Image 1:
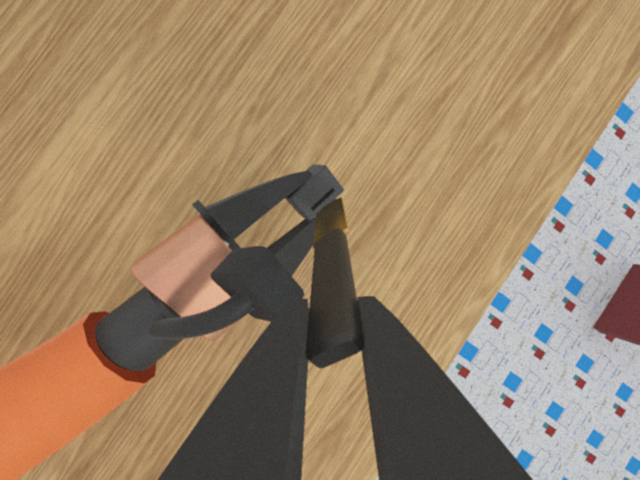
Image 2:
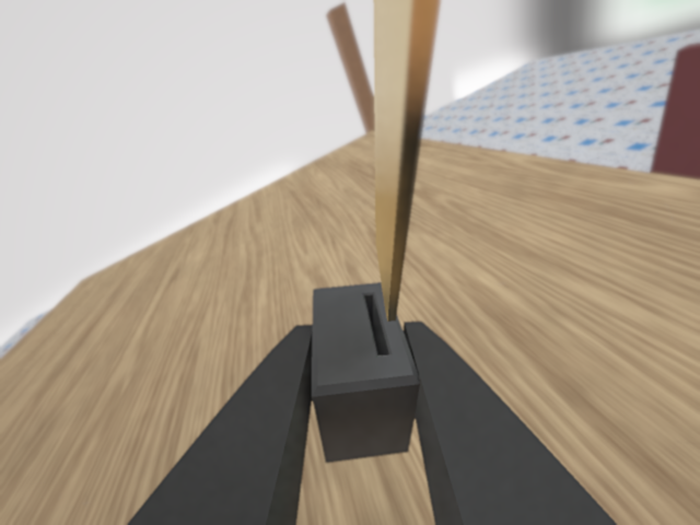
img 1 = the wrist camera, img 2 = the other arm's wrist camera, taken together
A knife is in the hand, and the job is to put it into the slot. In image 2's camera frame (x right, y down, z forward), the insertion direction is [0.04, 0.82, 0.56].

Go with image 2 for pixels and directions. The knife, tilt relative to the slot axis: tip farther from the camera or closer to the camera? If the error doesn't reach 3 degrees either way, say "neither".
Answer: Farther

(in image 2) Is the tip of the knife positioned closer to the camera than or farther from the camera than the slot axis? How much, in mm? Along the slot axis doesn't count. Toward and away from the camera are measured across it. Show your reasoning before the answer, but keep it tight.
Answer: Image 2: tip at [384, 291], slot at [375, 320]
Image 1: tip at [329, 203], slot at [323, 199]
Let g be the gap along the axis, d the offset away from image 2's camera, and s the offset to the right in image 2
s ≈ 2.5 mm
In image 2 it looks 8.7 mm out along the axis: 0.7 g + 0.72 d - 0.01 s = 8.7
In image 1 it looks 1.3 mm across the axis (down is positive): -0.77 d + 0.63 s = 1.3
Solving: g = 12.1 mm, d = 0.4 mm
So: Farther, 0.4 mm

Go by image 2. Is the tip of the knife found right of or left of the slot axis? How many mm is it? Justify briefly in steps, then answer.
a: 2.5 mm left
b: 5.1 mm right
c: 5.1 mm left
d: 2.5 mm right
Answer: Tip at [384, 291], slot at [375, 320]
Gap along the axis ≈ 12.2 mm
Pushed straight in, it lands at [383, 319]
Its miss has a component of 7.7 px right
Scale that way ≈ 3.03 px/mm
Offset = 7.7 / 3.03 = 2.5 mm
So: d

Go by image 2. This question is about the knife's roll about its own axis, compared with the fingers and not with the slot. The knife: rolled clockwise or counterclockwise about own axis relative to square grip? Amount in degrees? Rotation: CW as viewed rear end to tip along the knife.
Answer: Counterclockwise, 31 degrees

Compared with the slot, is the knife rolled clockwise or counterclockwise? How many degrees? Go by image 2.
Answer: Clockwise, 3 degrees

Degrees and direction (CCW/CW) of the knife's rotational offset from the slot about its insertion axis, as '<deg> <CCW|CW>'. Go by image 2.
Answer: 3 CW

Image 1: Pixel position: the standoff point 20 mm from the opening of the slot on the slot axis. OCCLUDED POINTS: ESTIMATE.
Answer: [330, 202]

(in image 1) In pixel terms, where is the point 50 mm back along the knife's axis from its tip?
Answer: [330, 226]

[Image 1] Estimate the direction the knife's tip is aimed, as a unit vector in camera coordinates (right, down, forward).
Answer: [0.03, -0.45, 0.89]

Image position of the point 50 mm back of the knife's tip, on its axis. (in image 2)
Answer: [390, 142]

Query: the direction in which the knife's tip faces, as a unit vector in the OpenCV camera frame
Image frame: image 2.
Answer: [0.09, 0.56, 0.83]

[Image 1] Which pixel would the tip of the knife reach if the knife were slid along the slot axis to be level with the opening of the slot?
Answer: [324, 201]
